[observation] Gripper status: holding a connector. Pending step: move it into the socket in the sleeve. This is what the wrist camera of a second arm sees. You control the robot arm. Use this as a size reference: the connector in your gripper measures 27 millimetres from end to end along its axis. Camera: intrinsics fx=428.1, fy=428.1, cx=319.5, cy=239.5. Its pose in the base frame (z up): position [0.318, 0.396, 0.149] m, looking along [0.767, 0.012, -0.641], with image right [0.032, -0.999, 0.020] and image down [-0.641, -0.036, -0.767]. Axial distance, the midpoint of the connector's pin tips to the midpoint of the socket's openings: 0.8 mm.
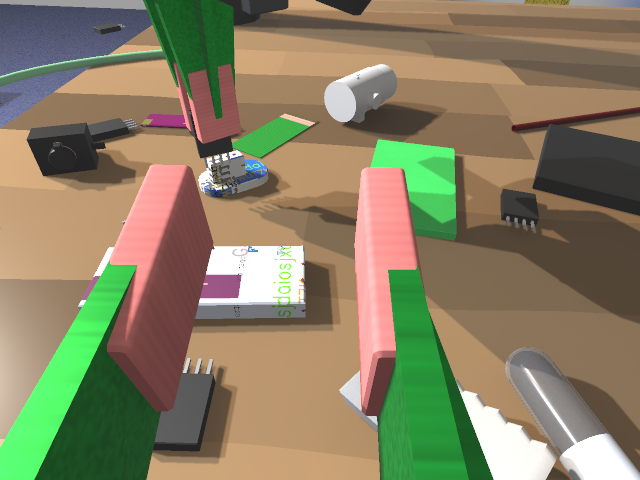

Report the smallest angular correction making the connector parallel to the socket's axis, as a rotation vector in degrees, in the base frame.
[2, 2, 0]
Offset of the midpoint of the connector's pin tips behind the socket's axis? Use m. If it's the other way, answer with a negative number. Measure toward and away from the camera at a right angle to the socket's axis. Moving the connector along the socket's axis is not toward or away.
-0.008
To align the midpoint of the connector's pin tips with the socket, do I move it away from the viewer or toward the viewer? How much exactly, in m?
0.008 m away
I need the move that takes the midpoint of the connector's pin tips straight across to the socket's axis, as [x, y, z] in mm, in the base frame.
[8.8, -1.0, 0.0]
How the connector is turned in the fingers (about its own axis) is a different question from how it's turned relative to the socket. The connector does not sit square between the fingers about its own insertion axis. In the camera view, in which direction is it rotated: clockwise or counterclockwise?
Clockwise
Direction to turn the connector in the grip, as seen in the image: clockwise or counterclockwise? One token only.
counterclockwise
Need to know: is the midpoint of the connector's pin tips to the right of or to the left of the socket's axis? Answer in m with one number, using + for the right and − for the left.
-0.003
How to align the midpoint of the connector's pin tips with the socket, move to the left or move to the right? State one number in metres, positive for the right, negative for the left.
0.003
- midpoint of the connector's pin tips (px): [218, 164]
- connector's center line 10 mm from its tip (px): [214, 145]
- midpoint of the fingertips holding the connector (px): [213, 129]
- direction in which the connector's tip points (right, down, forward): [0.02, 0.75, 0.66]
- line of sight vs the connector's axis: 60 degrees
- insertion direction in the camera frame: [-0.02, 0.77, 0.64]
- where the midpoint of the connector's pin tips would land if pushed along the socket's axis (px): [218, 166]
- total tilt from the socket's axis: 3 degrees
